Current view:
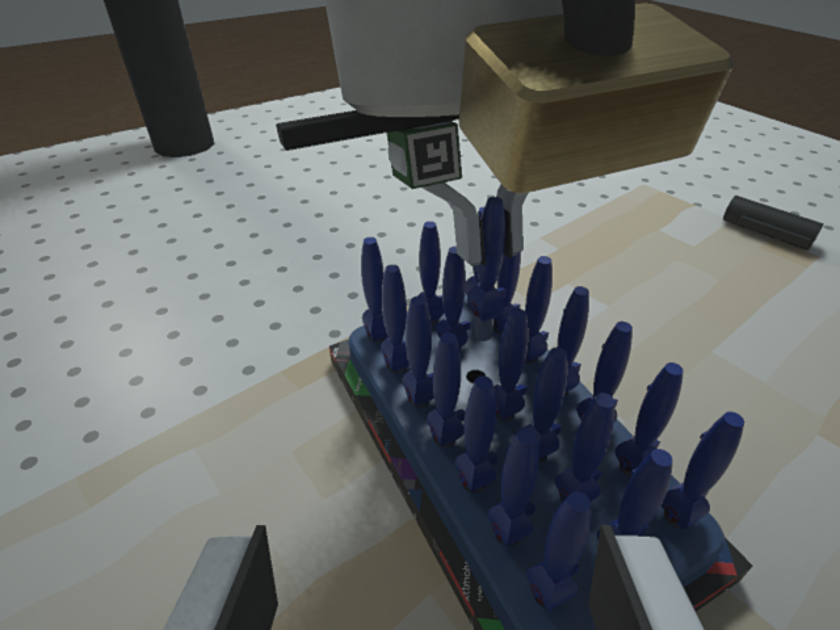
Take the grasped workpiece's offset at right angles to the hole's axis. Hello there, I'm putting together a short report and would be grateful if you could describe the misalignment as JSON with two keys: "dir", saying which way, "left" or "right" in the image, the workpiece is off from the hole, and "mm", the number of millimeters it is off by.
{"dir": "right", "mm": 1.1}
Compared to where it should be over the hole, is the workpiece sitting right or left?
right
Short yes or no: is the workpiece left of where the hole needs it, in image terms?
No
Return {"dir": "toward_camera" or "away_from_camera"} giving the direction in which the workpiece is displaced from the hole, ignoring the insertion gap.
{"dir": "away_from_camera"}
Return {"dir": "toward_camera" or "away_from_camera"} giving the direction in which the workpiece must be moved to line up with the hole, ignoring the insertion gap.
{"dir": "toward_camera"}
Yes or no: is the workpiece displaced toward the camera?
No
